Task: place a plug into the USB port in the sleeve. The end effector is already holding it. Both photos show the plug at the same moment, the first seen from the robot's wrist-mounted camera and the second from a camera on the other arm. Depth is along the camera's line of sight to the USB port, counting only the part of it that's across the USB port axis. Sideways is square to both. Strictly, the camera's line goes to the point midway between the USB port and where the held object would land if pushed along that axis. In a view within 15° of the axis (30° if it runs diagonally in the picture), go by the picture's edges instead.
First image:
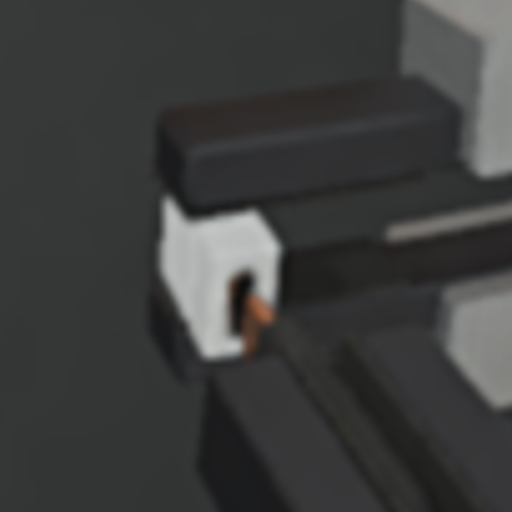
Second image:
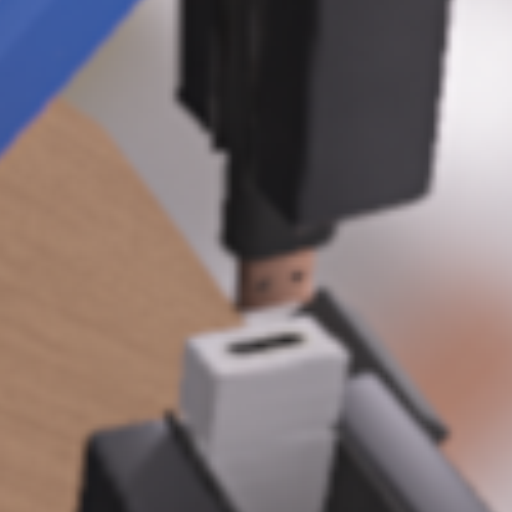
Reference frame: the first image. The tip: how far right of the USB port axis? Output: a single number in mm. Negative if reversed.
0

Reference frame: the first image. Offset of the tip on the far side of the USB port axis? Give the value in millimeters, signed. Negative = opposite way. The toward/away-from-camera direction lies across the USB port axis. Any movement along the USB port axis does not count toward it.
0

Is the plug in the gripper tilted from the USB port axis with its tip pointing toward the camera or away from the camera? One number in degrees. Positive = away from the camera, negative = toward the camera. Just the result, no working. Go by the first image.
-6

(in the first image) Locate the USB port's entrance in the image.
[242, 304]

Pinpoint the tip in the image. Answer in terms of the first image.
[252, 323]

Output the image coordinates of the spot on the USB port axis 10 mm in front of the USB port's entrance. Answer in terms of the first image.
[266, 348]

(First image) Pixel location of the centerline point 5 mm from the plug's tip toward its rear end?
[269, 347]

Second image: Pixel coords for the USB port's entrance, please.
[266, 344]

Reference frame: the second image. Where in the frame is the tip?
[271, 303]

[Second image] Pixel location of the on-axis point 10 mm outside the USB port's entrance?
[277, 250]

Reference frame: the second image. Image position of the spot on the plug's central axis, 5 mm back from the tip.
[276, 258]

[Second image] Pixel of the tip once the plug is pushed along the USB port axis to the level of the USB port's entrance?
[266, 344]

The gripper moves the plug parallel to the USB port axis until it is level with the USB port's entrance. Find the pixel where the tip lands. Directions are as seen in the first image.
[241, 304]
